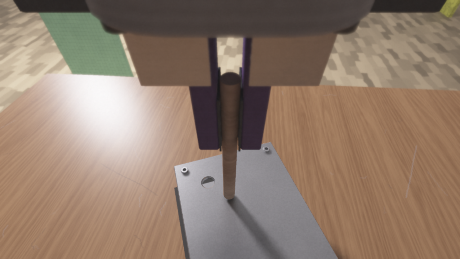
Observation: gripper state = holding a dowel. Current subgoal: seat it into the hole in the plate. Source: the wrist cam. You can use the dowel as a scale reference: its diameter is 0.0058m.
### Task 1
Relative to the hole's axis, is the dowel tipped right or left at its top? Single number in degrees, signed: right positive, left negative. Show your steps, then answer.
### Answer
Leading end at [229, 193]
50 mm back along its center line: [229, 131]
If it were straight, that would be at [225, 121]
The difference has a component of 2.8 px right
At about 2.81 px/mm, that's 2.8 / 2.81 = 1.0 mm
Its top leans asin(1.0 / 50) = 1° that way, so its leading end points left
Answer: 1

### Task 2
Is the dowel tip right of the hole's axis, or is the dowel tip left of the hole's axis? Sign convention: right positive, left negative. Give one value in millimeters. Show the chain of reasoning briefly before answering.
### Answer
Leading end at [229, 193], hole at [208, 182]
Gap along the axis ≈ 1.6 mm
Pushed straight in, it lands at [229, 195]
Its miss has a component of 19.4 px right
Scale that way ≈ 1.91 px/mm
Offset = 19.4 / 1.91 = 10.2 mm
Answer: 10.2

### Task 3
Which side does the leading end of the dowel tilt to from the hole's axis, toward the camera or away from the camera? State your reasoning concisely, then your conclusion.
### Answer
Leading end at [229, 193]
50 mm back along its center line: [229, 131]
If it were straight, that would be at [225, 121]
The difference has a component of 10.0 px toward the camera
At about 1.97 px/mm, that's 10.0 / 1.97 = 5.1 mm
Its top leans asin(5.1 / 50) = 6° that way, so its leading end points away from the camera
Answer: Away

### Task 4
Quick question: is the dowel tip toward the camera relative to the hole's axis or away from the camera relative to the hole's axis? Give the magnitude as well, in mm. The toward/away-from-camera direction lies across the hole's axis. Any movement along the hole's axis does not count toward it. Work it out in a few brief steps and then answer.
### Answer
Leading end at [229, 193], hole at [208, 182]
Gap along the axis ≈ 1.6 mm
Pushed straight in, it lands at [229, 195]
Its miss has a component of 16.0 px toward the camera
Scale that way ≈ 1.67 px/mm
Offset = 16.0 / 1.67 = 9.6 mm
Answer: Toward, 9.6 mm

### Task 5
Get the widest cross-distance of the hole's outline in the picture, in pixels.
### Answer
12 px

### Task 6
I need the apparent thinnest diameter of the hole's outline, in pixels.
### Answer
10 px

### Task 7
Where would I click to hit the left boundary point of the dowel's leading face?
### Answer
[223, 194]

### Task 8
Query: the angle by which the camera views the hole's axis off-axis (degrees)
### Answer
34 deg
